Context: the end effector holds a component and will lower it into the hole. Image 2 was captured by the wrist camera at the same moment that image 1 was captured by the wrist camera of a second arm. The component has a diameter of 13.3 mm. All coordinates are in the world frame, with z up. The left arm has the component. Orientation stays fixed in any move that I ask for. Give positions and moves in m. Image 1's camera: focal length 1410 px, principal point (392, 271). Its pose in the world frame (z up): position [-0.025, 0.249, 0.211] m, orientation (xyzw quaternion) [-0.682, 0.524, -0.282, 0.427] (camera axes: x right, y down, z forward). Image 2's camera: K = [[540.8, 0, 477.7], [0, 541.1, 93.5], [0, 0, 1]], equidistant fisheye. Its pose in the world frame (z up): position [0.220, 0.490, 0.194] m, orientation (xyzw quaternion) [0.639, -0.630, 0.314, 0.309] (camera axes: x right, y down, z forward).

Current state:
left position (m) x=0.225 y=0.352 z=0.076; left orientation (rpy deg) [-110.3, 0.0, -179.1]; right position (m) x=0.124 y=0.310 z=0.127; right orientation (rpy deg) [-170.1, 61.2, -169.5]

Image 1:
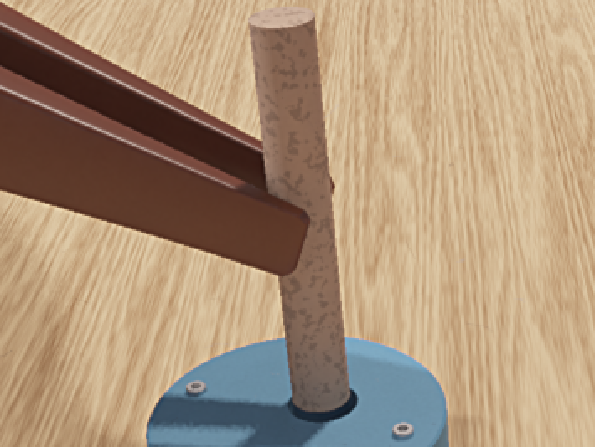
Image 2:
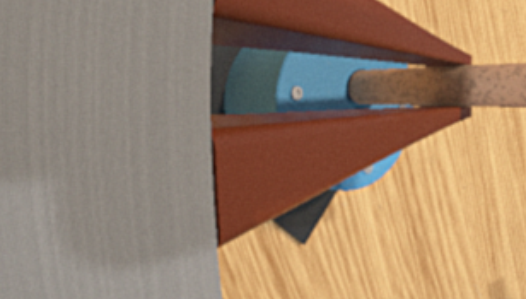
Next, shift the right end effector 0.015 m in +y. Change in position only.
x=0.000 y=0.015 z=0.000
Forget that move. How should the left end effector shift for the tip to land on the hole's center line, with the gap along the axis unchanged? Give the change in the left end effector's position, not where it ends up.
x=-0.001 y=-0.001 z=0.000
